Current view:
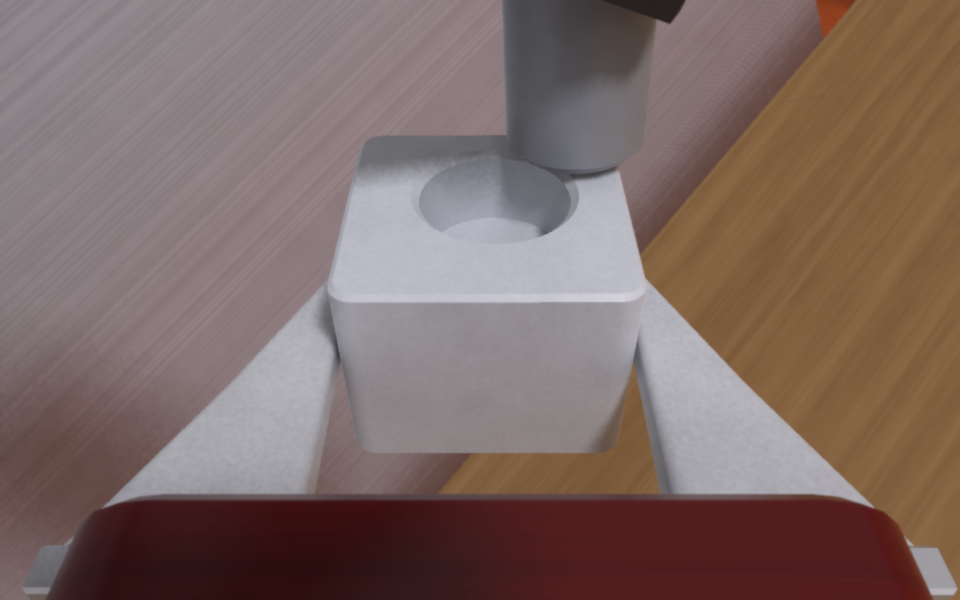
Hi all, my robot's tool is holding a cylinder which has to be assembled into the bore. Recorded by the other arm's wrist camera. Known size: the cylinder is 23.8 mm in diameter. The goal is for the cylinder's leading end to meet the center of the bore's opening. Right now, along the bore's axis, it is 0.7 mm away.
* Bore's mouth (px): (494,192)
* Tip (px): (574,144)
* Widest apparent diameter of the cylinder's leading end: 114 px
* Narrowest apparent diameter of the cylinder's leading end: 55 px
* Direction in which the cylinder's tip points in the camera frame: [0.05, 0.77, 0.64]
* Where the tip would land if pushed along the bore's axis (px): (574,148)

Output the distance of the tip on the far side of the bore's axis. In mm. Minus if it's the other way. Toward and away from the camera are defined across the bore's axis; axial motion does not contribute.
+15

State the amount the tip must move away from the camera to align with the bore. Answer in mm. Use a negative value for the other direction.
-15

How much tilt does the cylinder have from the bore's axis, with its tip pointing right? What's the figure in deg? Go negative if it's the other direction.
+3

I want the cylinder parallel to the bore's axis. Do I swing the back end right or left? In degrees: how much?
Right, 3°

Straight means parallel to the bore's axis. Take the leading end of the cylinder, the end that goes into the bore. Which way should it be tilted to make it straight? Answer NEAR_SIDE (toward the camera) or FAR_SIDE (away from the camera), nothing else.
FAR_SIDE

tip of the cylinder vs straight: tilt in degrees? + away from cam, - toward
-2°
